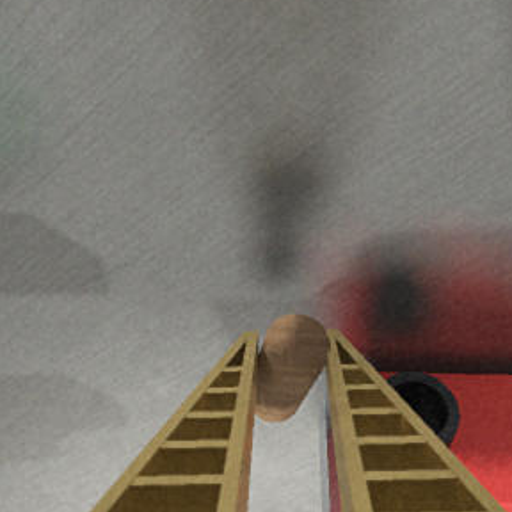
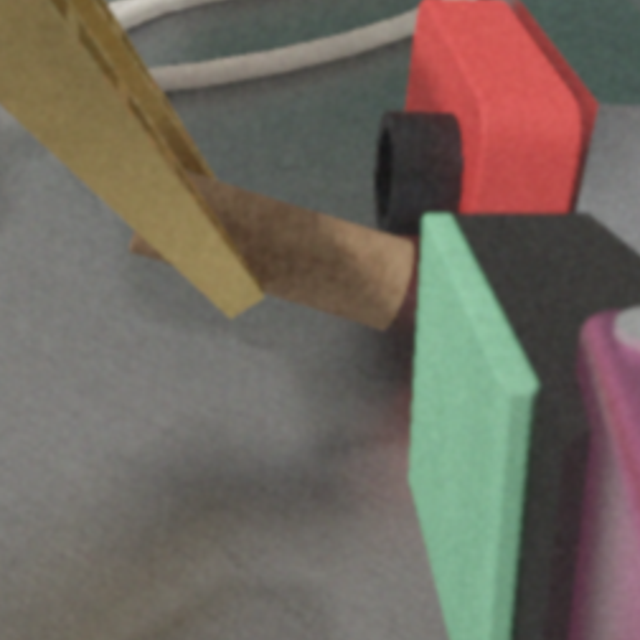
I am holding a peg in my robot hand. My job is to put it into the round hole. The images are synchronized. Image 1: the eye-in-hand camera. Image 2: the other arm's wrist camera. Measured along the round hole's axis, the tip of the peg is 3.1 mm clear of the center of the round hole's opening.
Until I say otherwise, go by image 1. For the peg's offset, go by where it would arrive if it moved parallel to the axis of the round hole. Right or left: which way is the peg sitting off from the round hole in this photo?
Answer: left
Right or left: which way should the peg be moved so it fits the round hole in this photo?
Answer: right
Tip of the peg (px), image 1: [274, 394]
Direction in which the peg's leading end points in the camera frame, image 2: [0.95, 0.29, 0.11]
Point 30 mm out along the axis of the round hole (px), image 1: [442, 332]
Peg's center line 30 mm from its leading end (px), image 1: [293, 353]
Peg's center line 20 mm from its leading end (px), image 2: [252, 240]
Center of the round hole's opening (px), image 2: [384, 173]
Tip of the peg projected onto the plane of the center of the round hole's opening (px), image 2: [418, 285]
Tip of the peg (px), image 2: [395, 285]
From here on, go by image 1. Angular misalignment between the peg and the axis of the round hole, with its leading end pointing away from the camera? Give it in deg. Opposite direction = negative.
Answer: 14
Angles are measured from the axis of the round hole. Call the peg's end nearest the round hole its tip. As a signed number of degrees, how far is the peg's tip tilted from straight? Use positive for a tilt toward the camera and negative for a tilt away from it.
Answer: -14°
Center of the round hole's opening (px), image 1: [417, 409]
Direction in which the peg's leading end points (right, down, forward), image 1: [-0.14, 0.50, 0.86]
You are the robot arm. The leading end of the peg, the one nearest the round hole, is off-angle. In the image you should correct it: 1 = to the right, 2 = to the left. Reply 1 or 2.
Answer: 1
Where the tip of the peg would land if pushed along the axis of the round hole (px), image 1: [273, 401]
